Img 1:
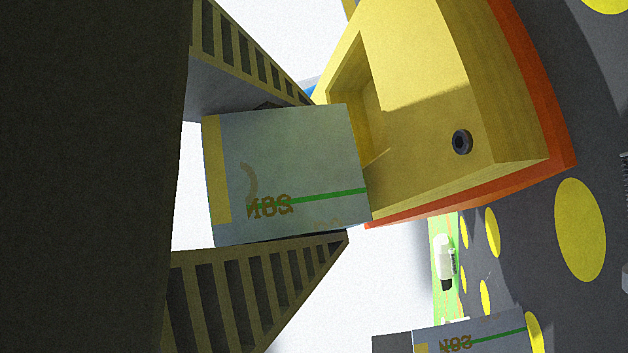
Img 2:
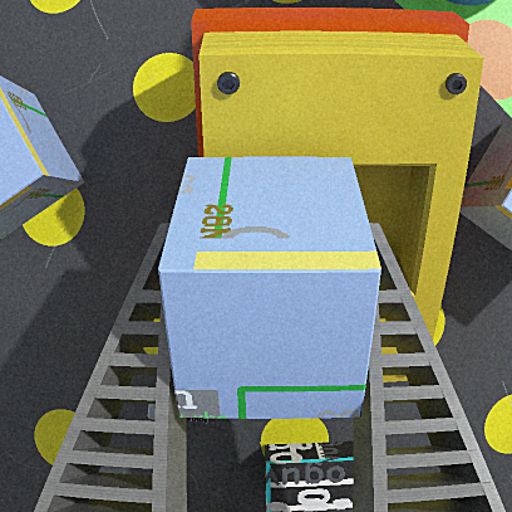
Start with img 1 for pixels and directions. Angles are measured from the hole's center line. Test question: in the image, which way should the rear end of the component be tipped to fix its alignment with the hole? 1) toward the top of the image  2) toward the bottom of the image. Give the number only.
1

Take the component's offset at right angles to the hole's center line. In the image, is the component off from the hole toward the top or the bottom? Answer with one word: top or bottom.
bottom

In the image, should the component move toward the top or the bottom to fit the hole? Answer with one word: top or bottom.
top
